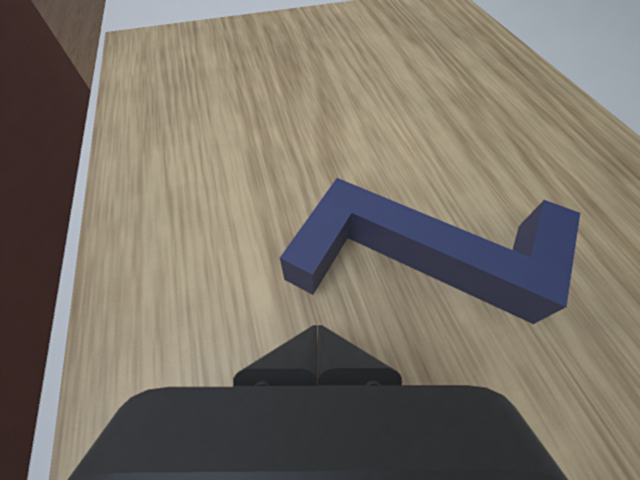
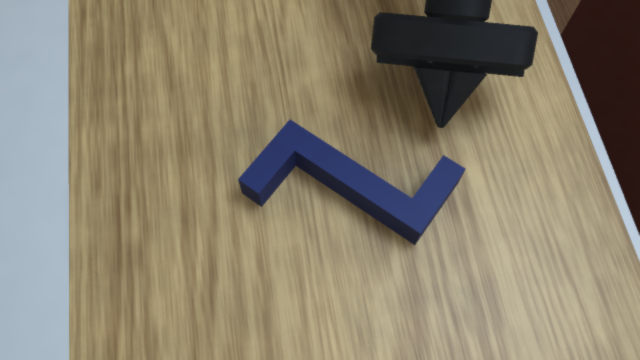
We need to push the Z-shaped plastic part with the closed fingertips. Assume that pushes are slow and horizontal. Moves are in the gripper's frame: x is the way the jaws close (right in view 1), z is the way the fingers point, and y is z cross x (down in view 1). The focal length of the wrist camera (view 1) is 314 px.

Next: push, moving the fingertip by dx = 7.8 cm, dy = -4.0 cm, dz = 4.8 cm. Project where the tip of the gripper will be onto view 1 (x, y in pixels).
(450, 226)

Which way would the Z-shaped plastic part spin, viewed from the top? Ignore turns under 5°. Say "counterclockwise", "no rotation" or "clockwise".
no rotation
